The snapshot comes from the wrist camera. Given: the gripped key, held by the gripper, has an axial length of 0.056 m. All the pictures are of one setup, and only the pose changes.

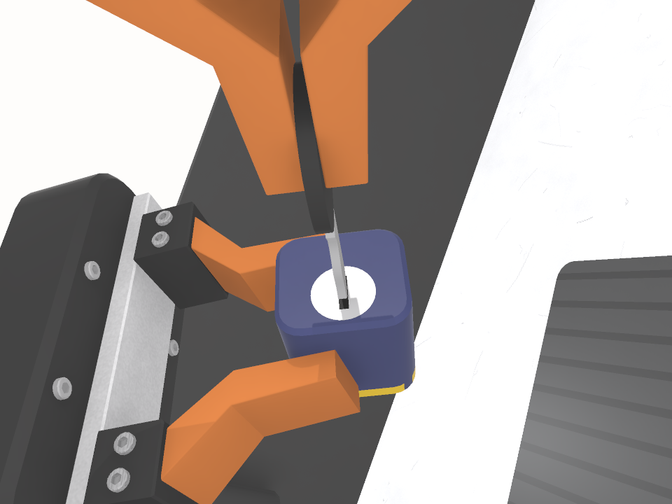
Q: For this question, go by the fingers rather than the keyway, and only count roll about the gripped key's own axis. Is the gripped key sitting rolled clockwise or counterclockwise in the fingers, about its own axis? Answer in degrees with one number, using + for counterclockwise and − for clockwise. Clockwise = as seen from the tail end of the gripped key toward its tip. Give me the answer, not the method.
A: 0
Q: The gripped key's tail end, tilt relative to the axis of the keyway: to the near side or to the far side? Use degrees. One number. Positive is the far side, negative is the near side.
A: 0
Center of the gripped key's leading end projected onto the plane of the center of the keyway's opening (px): [343, 292]

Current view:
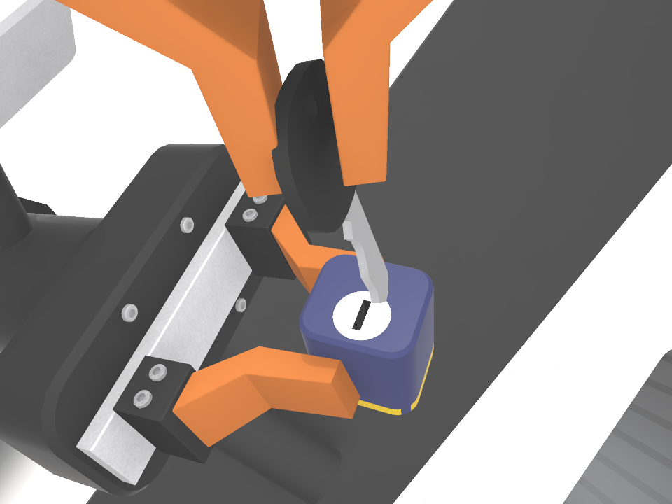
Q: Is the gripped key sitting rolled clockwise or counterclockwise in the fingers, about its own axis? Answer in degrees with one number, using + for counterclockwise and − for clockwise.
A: -18
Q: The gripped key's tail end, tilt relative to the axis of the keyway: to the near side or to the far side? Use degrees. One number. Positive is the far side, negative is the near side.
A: +5
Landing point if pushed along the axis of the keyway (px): [388, 342]

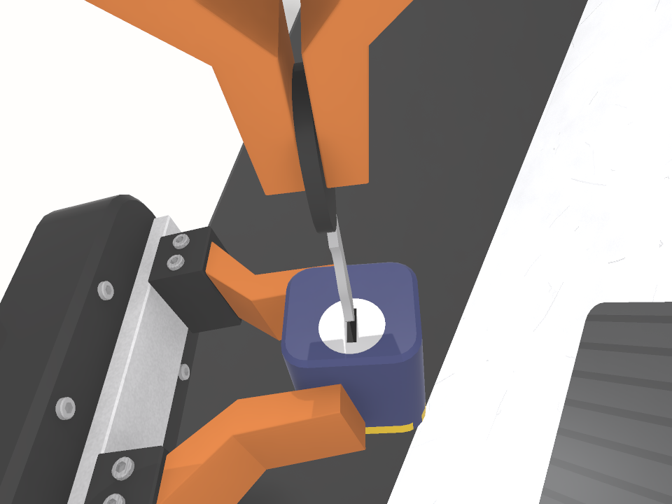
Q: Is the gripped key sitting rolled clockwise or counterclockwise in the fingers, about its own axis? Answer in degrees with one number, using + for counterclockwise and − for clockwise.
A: 0
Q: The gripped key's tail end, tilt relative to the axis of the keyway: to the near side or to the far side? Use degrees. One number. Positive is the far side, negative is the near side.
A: +7
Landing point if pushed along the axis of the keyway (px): [351, 324]

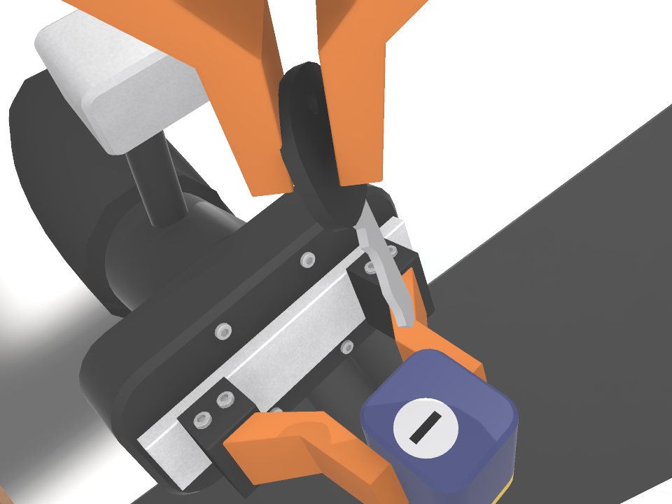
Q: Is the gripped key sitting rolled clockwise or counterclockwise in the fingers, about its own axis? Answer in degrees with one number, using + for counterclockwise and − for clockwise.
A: -14
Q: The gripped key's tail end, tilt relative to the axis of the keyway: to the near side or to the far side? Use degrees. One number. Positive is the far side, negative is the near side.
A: +14
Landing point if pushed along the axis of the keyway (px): [419, 389]

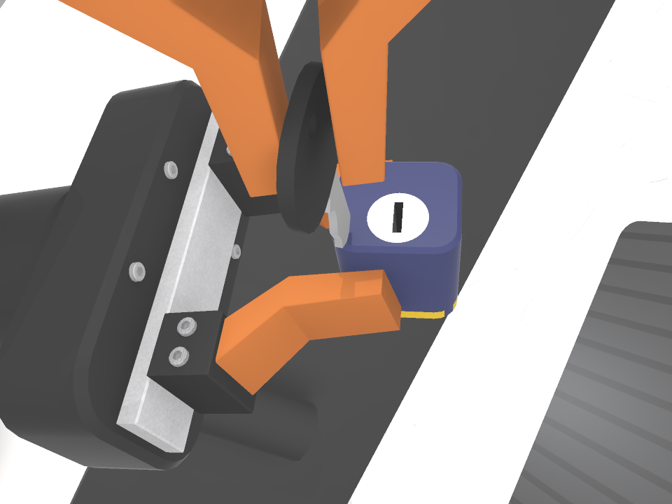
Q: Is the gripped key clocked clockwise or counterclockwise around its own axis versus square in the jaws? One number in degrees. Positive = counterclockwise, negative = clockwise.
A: -18
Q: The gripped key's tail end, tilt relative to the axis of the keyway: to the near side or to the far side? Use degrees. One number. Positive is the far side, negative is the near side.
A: -14
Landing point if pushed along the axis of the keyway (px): [344, 237]

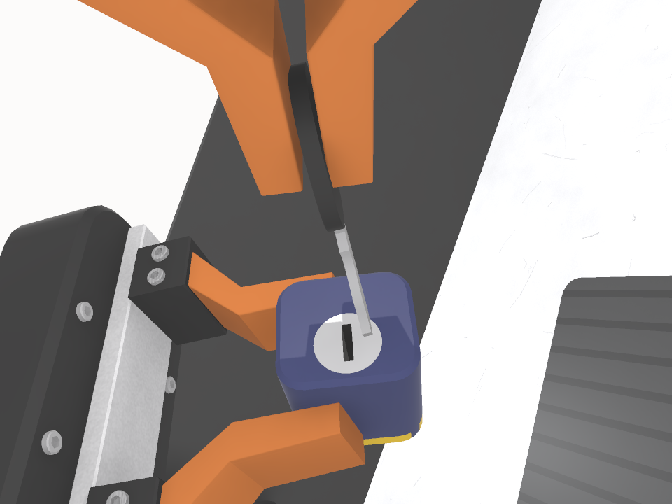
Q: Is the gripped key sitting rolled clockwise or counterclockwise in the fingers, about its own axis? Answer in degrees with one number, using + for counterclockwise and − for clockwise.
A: +3
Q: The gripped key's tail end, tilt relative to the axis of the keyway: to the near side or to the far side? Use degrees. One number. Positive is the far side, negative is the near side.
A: +18
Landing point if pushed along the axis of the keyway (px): [369, 339]

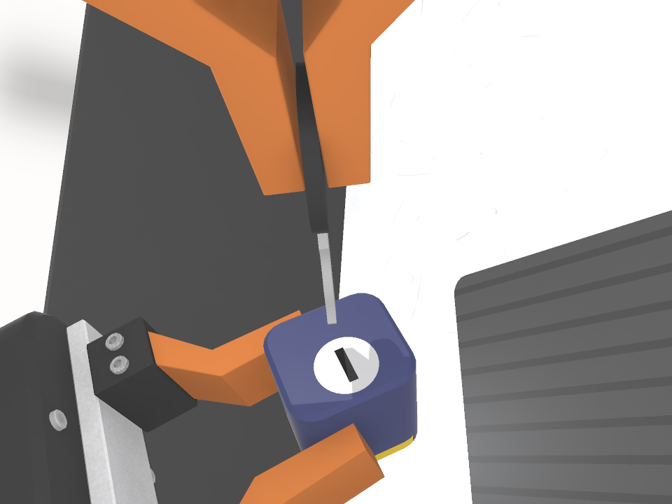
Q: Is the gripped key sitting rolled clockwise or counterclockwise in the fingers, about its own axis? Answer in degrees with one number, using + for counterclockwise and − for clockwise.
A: +2
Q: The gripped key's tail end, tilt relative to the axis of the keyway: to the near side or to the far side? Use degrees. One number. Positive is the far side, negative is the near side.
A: +7
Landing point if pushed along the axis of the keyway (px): [337, 348]

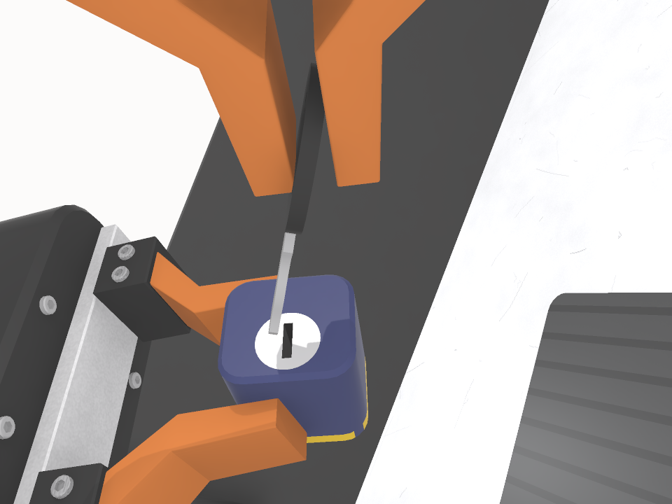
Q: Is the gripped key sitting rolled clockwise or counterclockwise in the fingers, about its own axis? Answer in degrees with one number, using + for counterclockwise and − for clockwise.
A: 0
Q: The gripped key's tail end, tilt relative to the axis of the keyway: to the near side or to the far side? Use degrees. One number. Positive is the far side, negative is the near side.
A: +8
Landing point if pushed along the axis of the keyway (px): [279, 348]
